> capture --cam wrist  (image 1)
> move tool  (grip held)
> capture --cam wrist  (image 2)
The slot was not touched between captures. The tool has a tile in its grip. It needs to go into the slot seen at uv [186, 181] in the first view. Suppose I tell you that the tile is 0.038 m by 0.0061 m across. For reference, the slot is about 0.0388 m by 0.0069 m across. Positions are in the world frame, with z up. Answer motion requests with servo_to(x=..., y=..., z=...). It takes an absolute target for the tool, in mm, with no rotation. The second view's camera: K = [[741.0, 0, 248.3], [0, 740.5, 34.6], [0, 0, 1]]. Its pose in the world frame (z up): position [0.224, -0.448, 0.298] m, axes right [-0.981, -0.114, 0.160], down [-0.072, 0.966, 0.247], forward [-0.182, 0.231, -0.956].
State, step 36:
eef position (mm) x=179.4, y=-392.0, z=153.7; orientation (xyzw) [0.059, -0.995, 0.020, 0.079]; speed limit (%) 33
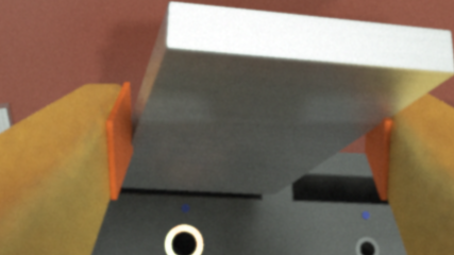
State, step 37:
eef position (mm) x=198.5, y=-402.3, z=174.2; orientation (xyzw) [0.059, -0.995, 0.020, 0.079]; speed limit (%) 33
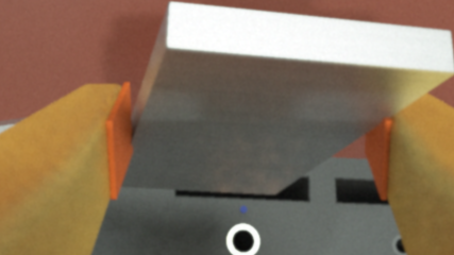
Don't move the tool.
servo_to(x=198.5, y=-402.3, z=174.2)
